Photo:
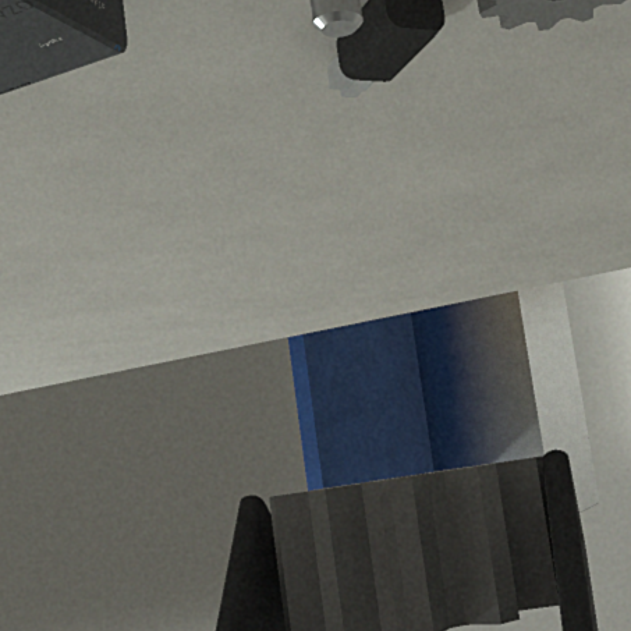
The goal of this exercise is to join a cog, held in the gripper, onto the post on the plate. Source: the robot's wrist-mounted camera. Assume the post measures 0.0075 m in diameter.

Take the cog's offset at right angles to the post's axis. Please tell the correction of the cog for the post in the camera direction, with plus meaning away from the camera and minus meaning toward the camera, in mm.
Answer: -1 mm

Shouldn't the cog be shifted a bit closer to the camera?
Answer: Yes

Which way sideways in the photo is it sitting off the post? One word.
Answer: right

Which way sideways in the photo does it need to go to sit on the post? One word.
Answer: left
